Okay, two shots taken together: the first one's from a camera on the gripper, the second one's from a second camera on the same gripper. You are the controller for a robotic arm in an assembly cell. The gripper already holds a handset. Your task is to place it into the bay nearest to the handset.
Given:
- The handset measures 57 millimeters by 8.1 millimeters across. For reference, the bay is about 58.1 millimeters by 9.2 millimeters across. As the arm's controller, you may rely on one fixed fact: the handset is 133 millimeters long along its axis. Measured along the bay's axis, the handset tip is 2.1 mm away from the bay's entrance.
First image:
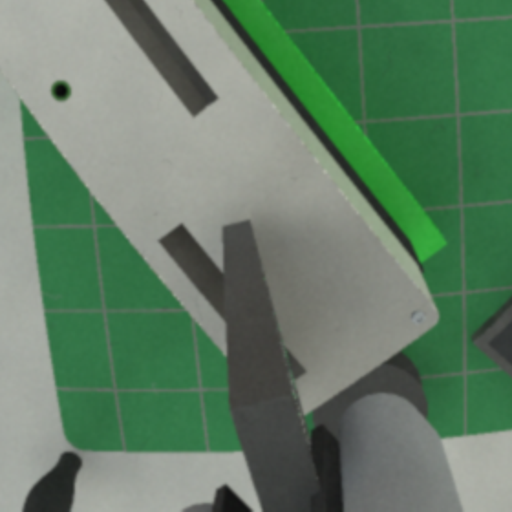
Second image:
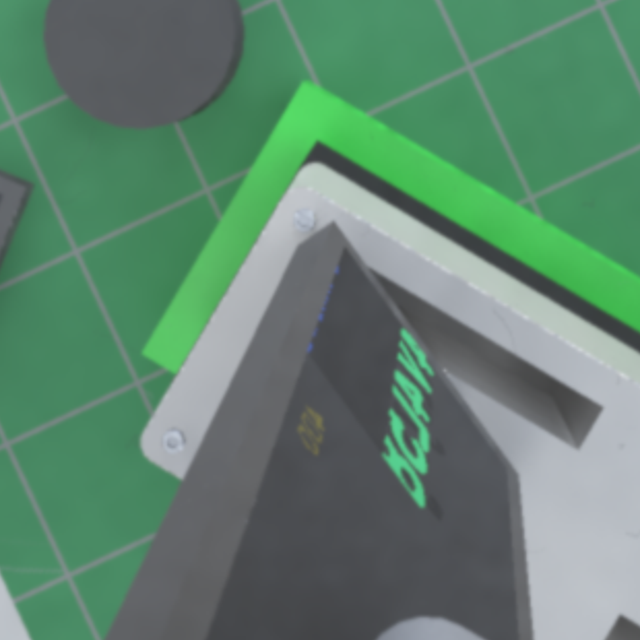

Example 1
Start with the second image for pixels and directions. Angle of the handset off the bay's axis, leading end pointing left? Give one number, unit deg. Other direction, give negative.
-4
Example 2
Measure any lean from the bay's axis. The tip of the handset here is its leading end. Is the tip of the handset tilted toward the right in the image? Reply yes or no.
yes
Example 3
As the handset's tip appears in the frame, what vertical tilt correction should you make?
Tip tilted down
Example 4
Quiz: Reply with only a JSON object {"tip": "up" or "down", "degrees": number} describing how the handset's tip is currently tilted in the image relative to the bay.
{"tip": "up", "degrees": 7}
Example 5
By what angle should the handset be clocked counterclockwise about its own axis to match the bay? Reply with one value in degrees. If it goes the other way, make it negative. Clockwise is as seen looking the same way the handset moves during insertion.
24
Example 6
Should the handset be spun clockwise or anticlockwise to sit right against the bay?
anticlockwise
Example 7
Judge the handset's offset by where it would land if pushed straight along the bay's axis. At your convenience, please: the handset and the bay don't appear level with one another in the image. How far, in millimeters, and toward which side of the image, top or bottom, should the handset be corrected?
Toward the top, 2 mm
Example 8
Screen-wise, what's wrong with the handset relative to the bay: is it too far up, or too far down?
It's too far down on the screen.
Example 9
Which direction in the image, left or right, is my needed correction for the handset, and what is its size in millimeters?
Right, 8 mm
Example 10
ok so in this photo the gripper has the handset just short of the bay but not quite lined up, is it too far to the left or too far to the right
too far to the left
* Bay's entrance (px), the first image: (233, 308)
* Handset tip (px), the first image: (261, 315)
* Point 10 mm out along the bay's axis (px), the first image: (230, 321)
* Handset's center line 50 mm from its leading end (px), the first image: (273, 375)
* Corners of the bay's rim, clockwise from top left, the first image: (157, 240), (182, 222), (307, 371), (282, 388)
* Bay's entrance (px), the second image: (453, 346)
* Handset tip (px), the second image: (408, 359)
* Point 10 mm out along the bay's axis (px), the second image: (457, 360)
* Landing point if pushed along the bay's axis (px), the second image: (408, 356)
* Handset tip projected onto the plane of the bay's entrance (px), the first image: (261, 313)
